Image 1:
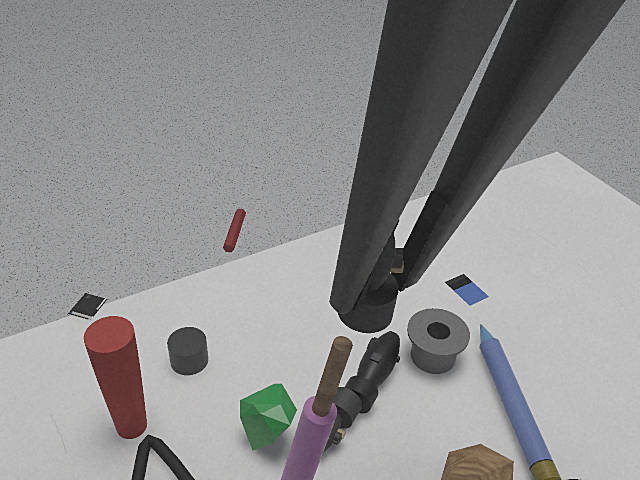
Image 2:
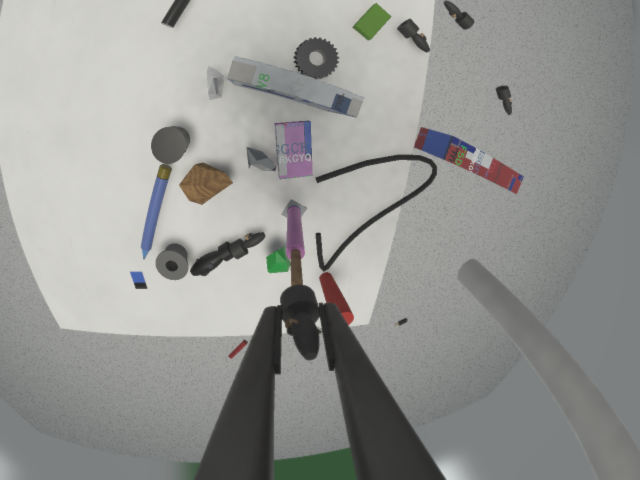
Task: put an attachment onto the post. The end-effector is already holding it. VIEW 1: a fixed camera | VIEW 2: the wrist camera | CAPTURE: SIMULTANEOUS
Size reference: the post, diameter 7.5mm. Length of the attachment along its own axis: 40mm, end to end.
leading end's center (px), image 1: (364, 312)
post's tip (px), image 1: (343, 343)
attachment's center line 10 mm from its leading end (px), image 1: (368, 292)
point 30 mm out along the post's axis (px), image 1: (362, 286)
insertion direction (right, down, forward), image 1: [-0.20, 0.75, 0.63]
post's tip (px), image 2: (297, 283)
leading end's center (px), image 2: (297, 298)
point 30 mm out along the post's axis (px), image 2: (298, 315)
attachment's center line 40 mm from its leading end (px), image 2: (310, 356)
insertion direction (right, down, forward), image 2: [-0.10, -0.41, 0.90]
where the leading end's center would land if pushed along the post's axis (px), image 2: (296, 277)
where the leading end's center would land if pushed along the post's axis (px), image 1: (350, 352)

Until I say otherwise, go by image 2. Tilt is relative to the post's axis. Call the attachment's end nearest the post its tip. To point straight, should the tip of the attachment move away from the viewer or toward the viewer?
away

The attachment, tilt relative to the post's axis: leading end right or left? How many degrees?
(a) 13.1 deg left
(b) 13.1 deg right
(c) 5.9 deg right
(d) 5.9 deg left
d

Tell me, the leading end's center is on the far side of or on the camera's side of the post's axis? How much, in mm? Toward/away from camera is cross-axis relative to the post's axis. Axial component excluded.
camera's side, 4.8 mm

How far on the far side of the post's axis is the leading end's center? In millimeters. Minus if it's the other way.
-4.8
